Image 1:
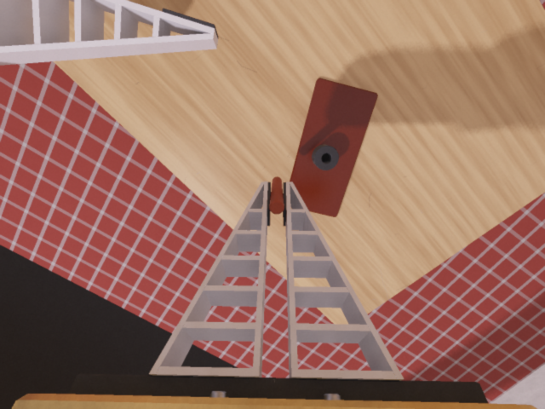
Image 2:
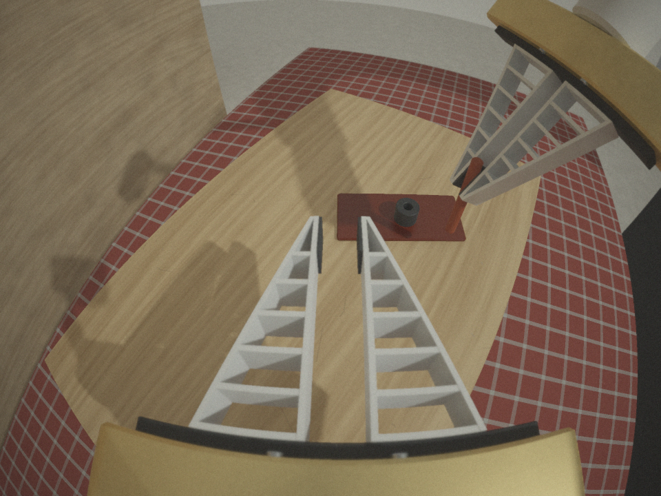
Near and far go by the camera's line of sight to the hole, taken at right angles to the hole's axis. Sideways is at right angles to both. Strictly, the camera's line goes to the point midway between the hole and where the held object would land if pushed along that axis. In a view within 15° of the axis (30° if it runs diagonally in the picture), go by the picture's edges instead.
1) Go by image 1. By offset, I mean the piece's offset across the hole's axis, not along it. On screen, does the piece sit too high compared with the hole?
No
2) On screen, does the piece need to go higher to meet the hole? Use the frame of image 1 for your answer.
Yes
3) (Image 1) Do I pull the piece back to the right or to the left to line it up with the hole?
right
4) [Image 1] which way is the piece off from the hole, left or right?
left
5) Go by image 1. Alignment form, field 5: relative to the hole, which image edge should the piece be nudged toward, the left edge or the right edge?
Right edge
